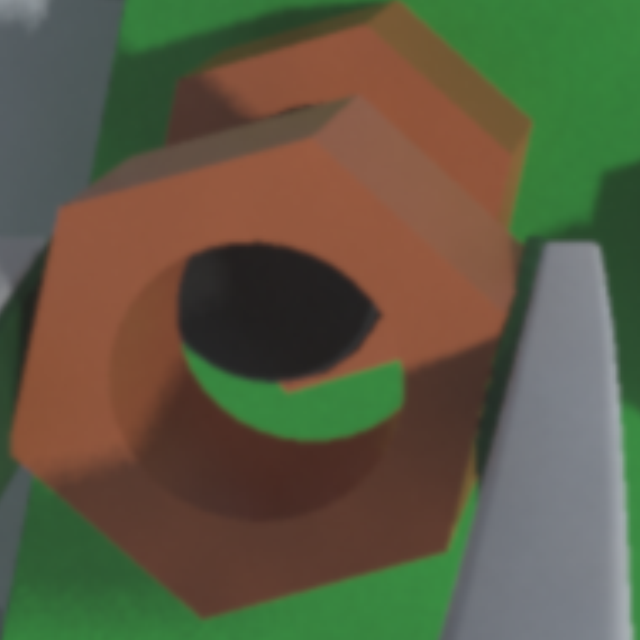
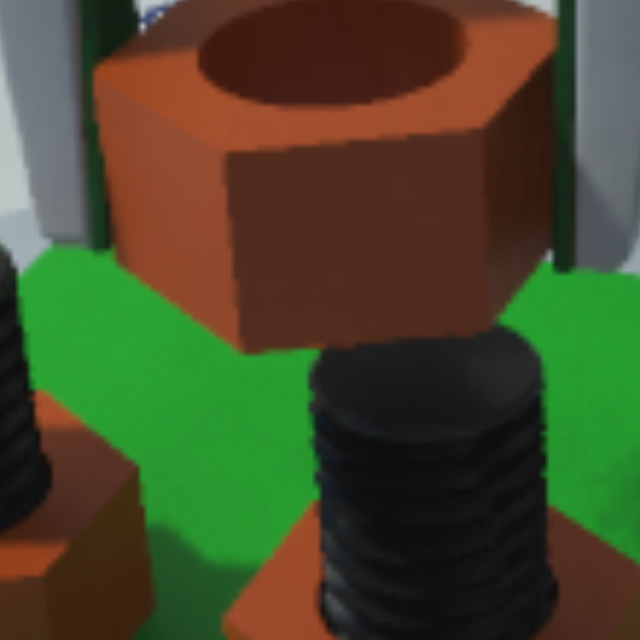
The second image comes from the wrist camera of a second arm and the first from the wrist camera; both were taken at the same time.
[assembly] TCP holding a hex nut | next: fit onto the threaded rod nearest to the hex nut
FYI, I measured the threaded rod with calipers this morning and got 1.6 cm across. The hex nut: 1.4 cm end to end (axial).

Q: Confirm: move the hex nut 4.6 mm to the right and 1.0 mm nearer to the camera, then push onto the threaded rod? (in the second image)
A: Yes. It's already straight, so go ahead.

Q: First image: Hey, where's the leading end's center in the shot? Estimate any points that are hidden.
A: (309, 314)

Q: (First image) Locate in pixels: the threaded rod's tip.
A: (267, 276)

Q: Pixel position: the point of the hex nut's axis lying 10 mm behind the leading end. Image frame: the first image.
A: (271, 363)

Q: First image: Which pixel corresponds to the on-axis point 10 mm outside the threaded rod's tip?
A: (229, 319)

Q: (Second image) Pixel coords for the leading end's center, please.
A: (346, 244)

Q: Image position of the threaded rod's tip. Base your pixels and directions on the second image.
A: (425, 365)

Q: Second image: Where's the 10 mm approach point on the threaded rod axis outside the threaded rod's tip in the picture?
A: (418, 230)

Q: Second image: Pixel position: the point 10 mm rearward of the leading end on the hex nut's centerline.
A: (336, 102)

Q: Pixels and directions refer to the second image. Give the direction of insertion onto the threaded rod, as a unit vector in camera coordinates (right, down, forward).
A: [0.07, 0.85, 0.52]

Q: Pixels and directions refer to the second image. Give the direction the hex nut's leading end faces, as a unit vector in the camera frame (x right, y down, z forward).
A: [0.07, 0.85, 0.52]

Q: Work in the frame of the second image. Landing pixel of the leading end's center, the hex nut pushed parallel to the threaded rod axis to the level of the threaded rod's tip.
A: (354, 362)

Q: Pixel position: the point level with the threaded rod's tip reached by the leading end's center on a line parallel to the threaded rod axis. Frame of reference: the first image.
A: (338, 276)

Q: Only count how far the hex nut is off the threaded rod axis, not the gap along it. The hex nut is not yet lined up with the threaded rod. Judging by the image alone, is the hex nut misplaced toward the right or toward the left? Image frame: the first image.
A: Toward the right

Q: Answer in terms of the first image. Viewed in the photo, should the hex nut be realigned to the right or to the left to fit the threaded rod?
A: Left
